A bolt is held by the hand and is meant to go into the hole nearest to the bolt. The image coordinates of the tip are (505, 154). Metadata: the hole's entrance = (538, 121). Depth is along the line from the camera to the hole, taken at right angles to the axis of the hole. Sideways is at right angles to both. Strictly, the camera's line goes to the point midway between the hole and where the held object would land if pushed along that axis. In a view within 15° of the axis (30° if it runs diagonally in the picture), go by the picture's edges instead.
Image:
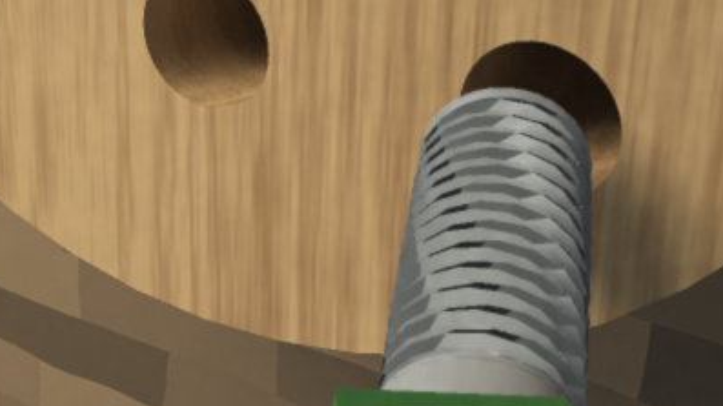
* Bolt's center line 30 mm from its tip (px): (488, 326)
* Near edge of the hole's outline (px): (593, 68)
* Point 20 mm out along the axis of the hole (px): (469, 187)
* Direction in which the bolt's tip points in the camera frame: [0.22, -0.51, 0.83]
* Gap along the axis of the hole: 8.7 mm
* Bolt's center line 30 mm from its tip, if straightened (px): (388, 267)
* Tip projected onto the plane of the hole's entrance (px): (533, 127)
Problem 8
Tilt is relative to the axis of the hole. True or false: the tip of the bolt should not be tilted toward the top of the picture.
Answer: True
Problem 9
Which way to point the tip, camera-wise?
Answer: Toward the camera.
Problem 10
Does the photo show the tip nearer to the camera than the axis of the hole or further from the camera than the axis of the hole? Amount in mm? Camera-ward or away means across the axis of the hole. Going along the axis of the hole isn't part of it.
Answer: Further, 1.0 mm
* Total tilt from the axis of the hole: 22 deg
